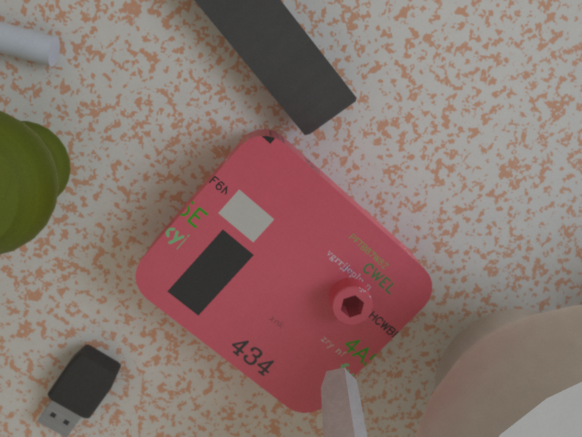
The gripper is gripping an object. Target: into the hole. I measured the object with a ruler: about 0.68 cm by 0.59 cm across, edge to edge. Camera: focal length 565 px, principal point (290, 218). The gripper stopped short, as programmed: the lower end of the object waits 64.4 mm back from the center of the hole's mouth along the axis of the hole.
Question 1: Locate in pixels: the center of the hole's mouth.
(352, 306)
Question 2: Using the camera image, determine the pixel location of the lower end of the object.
(338, 383)
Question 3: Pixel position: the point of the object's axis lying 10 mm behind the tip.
(341, 410)
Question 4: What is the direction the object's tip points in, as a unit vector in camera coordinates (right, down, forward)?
[0.03, -0.17, 0.98]
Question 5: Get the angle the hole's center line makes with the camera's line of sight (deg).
25
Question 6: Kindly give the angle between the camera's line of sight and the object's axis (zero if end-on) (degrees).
26
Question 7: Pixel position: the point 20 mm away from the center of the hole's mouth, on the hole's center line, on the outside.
(363, 336)
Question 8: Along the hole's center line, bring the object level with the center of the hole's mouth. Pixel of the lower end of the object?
(311, 267)
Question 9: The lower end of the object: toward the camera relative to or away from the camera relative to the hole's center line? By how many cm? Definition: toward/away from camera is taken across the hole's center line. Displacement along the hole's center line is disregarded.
1.57 cm toward
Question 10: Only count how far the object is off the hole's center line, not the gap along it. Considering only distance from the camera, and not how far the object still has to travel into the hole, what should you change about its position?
Move it farther from the camera
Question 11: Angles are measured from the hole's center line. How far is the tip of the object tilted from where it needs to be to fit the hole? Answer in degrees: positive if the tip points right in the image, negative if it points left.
+3°
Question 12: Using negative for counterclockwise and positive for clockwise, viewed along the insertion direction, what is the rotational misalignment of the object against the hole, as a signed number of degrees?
+5°
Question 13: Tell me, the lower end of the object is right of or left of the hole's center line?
left
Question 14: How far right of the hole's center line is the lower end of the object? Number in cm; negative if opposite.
-0.83
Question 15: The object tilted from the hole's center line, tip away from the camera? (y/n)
yes
